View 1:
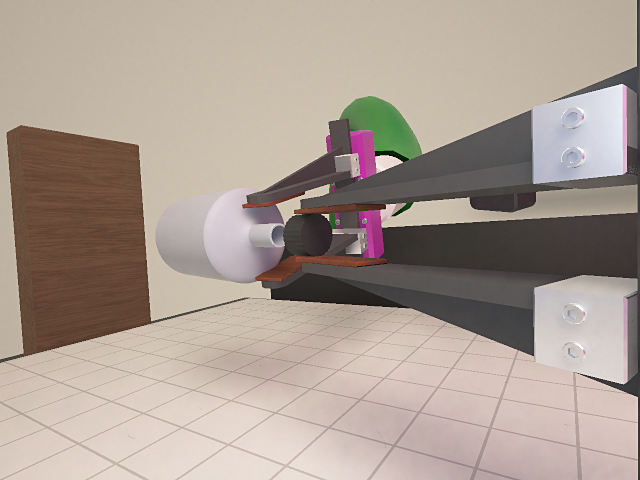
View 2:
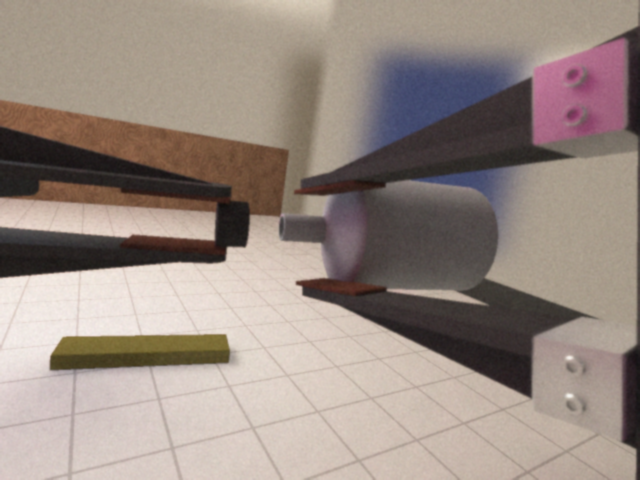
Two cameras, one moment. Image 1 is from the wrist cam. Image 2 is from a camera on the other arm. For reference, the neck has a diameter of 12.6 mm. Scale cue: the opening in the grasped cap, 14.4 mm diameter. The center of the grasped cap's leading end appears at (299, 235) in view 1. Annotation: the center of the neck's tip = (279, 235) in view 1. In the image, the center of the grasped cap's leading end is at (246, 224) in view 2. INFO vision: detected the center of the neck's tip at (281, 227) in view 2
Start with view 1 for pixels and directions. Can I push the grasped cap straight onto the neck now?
Yes. It's lined up and straight, so push it straight on.
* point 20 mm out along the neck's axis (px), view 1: (305, 235)
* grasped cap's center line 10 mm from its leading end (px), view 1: (313, 235)
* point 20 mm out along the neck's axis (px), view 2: (236, 224)
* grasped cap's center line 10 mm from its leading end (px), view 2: (223, 223)
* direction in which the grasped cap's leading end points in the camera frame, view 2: [0.95, 0.05, 0.32]
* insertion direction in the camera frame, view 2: [0.95, 0.05, 0.32]
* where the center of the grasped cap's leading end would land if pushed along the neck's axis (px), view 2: (281, 227)
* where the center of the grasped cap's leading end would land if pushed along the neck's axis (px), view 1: (279, 235)
